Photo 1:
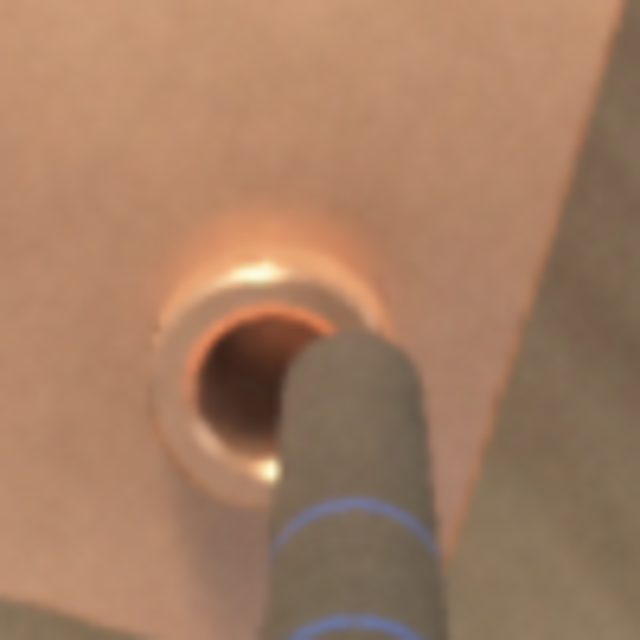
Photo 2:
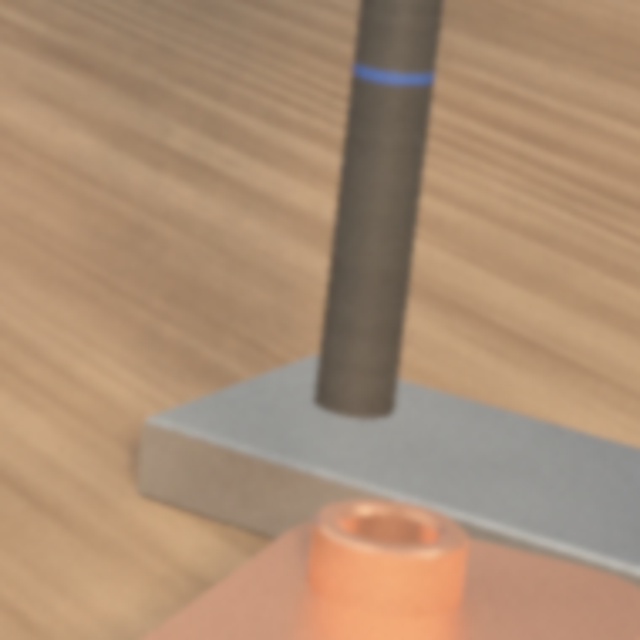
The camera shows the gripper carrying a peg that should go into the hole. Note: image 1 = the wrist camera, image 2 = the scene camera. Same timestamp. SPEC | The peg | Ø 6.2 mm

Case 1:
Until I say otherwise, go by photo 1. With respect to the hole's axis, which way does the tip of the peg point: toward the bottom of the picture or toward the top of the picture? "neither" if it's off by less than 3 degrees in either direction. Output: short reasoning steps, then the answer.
Tip at (353, 398)
30 mm back along its center line: (354, 617)
If it were straight, that would be at (364, 617)
The difference has a component of 0.5 px toward the top of the picture
At about 27.49 px/mm, that's 0.5 / 27.49 = 0.0 mm
Its tail end leans asin(0.0 / 30) = 0° that way
Answer: neither
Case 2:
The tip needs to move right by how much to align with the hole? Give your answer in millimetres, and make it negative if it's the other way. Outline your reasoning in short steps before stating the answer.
Tip at (353, 398), hole at (272, 392)
Gap along the axis ≈ 9.9 mm
Pushed straight in, it lands at (350, 346)
Its miss has a component of 78.4 px right
Scale that way ≈ 21.14 px/mm
Offset = 78.4 / 21.14 = 3.7 mm
Answer: -3.7
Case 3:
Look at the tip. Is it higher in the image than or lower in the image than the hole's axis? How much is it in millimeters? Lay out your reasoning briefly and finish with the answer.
Tip at (353, 398), hole at (272, 392)
Gap along the axis ≈ 9.9 mm
Pushed straight in, it lands at (350, 346)
Its miss has a component of 45.8 px toward the top of the picture
Scale that way ≈ 20.31 px/mm
Offset = 45.8 / 20.31 = 2.3 mm
Answer: higher, 2.3 mm
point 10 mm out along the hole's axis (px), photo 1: (269, 447)
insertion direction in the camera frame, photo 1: [0.00, 0.01, 1.00]
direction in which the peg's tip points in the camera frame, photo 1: [0.01, 0.01, 1.00]
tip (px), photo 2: (354, 405)
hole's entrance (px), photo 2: (390, 524)
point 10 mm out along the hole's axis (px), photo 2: (404, 402)
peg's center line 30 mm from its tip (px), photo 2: (398, 27)
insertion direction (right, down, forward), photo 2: [-0.08, 0.98, 0.19]
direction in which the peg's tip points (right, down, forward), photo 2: [-0.09, 0.98, 0.19]
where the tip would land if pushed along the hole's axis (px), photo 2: (341, 527)
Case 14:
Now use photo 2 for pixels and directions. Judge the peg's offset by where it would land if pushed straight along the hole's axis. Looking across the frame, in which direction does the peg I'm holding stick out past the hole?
To the left.
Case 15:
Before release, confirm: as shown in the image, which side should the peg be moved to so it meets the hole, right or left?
Right
